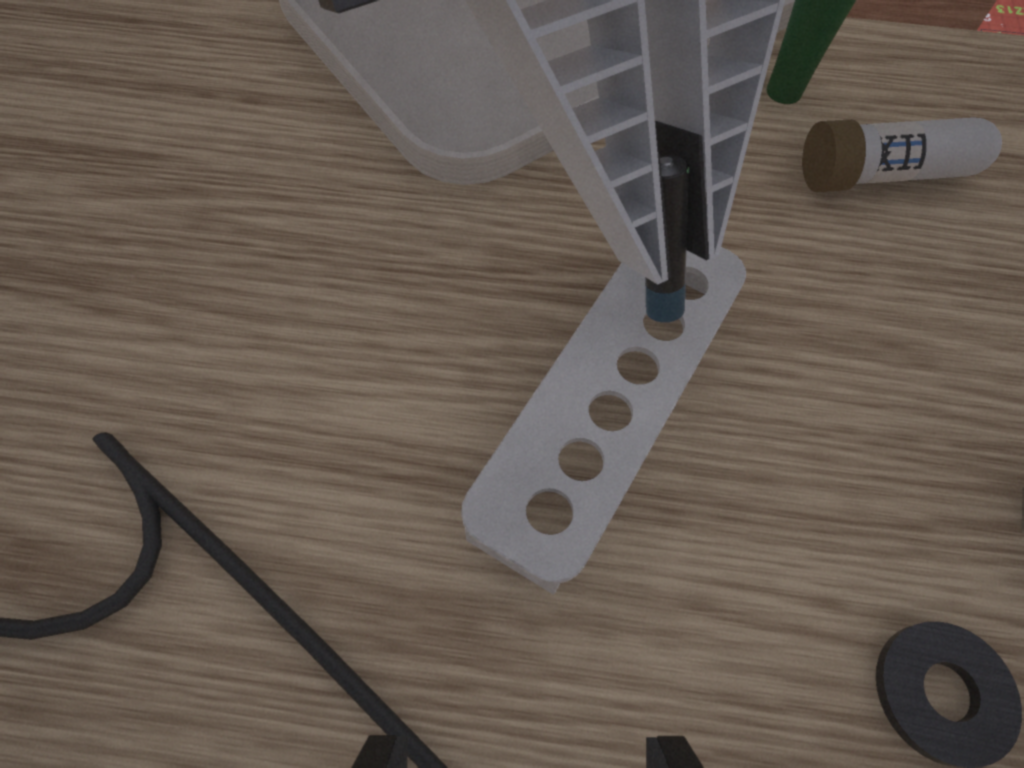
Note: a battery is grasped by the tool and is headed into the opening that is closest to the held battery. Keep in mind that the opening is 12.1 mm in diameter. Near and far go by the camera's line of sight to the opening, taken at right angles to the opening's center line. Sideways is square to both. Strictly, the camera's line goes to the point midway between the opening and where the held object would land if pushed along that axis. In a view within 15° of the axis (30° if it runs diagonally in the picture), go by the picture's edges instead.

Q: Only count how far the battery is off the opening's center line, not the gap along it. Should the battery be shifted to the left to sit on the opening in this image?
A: No
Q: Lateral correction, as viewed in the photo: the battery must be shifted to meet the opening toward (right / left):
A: Right
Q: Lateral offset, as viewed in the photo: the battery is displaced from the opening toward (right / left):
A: Left
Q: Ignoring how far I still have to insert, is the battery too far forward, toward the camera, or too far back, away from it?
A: It's too far forward.
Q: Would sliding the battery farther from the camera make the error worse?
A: No
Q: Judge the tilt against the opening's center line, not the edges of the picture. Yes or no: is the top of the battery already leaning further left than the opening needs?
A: yes
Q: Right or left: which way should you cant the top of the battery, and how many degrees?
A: Right, 15.8 degrees
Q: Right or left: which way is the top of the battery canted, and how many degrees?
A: Left, 15.8 degrees
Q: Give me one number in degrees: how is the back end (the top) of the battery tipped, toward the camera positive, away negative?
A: -12.4°
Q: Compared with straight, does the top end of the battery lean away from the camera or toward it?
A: away
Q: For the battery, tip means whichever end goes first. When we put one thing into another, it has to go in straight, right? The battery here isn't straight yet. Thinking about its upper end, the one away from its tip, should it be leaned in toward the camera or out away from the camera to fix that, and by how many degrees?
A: In toward the camera, 12.4 degrees.
